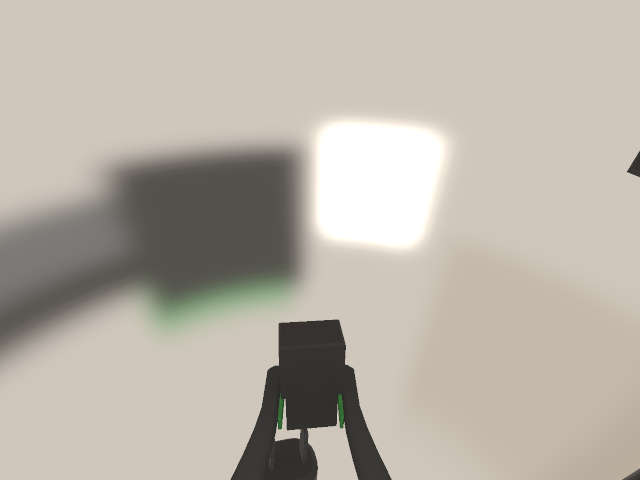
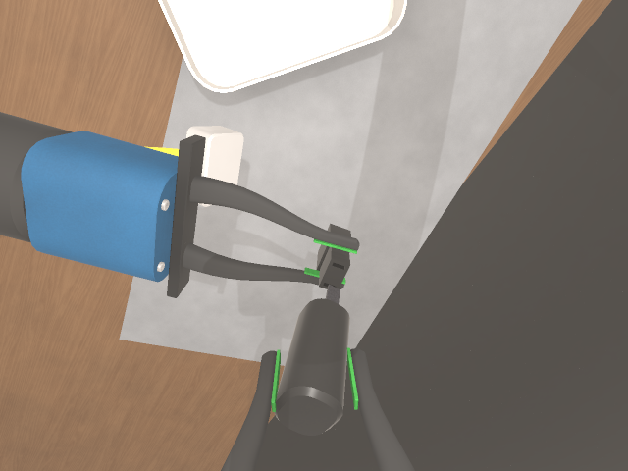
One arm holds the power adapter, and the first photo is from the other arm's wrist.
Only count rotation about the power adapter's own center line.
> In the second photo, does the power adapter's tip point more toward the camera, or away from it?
away
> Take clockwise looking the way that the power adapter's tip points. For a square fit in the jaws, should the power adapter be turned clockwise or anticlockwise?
anticlockwise
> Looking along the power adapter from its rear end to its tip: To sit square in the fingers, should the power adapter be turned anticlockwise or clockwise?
anticlockwise
